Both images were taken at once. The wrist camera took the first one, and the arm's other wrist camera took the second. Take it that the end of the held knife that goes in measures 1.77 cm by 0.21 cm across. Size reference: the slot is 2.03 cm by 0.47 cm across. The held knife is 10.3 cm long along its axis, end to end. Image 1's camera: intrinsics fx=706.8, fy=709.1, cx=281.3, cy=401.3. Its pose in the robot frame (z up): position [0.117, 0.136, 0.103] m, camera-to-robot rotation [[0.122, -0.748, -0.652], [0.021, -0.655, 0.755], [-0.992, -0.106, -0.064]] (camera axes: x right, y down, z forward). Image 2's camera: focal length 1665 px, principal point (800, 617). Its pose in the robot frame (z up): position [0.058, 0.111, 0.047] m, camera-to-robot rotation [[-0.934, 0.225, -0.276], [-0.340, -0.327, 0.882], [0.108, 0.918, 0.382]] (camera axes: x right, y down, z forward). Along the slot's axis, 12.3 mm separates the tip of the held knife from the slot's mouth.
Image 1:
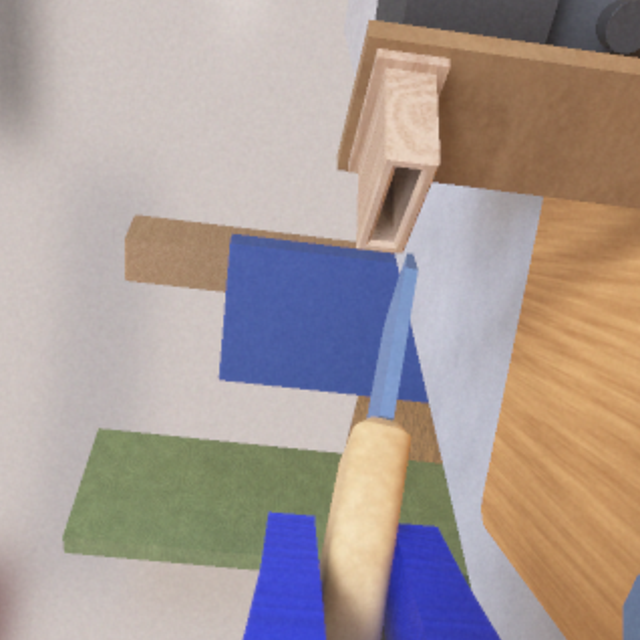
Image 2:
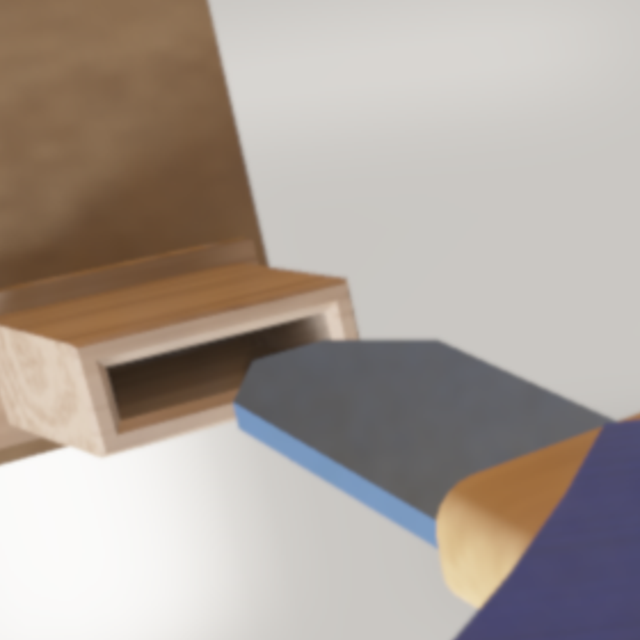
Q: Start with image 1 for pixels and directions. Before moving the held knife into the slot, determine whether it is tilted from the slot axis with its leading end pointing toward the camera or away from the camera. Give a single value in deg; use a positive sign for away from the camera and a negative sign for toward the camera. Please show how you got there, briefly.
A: If it were straight, the held knife would be seen about 53° from end-on
It's seen about 51° from end-on
Its back end leans 53 - 51 = 2° toward the camera, so its leading end points away from the camera
Answer: 2
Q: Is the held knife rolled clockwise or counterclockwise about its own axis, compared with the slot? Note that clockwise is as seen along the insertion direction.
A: Counterclockwise
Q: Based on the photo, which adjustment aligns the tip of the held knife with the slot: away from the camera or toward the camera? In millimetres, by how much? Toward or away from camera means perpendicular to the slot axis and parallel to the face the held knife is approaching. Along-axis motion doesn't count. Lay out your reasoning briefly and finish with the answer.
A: Image 1: leading end at (406, 264), slot at (394, 210)
Image 2: leading end at (291, 356), slot at (230, 365)
Let g be the gap along the axis, d the offset away from image 1's camera, and s the offset to the right in image 1
s ≈ 2.0 mm
In image 1 it looks 9.6 mm out along the axis: 0.75 g + 0.66 d - 0.01 s = 9.6
In image 2 it looks -1.9 mm across the axis (down is positive): -0.67 d - 0.74 s = -1.9
Solving: g = 12.3 mm, d = 0.6 mm
Answer: Toward, 0.6 mm
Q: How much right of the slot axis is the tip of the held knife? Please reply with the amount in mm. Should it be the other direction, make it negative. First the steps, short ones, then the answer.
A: Leading end at (406, 264), slot at (394, 210)
Gap along the axis ≈ 12.3 mm
Pushed straight in, it lands at (405, 212)
Its miss has a component of 10.8 px right
Scale that way ≈ 5.34 px/mm
Offset = 10.8 / 5.34 = 2.0 mm
Answer: 2.0
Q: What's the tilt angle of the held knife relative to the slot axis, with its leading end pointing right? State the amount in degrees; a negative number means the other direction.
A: 8
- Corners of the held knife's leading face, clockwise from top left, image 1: (407, 252), (413, 253), (405, 275), (399, 274)
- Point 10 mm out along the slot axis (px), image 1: (395, 252)
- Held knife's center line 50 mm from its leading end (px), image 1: (360, 523)
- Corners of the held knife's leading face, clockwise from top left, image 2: (253, 361), (325, 339), (328, 351), (255, 373)
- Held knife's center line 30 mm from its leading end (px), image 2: (501, 465)
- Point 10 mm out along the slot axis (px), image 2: (283, 378)
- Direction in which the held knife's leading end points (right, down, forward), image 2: [-0.68, -0.35, 0.64]
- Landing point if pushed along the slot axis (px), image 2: (225, 341)
